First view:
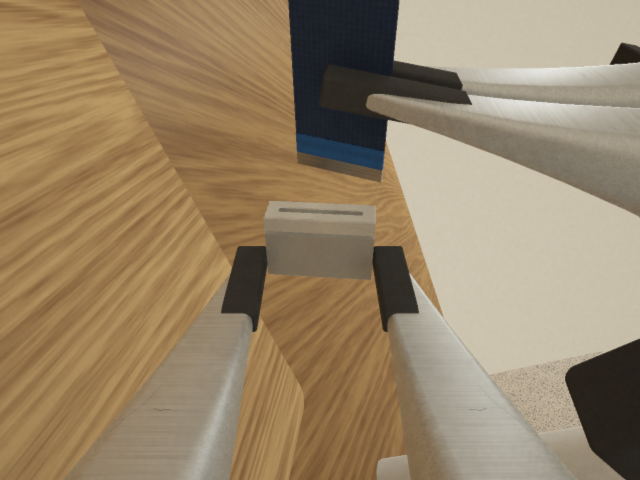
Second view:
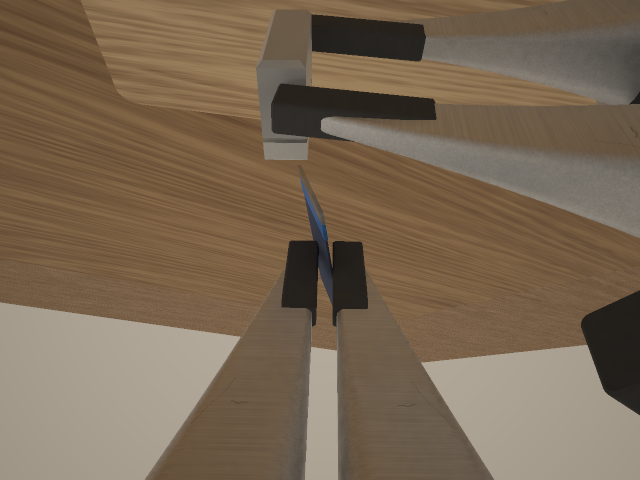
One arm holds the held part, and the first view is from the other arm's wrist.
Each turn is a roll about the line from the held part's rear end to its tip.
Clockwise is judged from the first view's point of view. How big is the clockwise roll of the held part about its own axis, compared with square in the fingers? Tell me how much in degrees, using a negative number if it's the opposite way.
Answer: 17

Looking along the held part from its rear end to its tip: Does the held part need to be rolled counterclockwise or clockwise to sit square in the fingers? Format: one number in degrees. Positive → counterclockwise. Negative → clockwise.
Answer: 17

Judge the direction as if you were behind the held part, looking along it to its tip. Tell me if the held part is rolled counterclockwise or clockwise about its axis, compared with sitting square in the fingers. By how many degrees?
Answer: Clockwise, 17°

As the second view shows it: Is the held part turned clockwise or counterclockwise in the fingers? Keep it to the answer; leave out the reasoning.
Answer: Counterclockwise
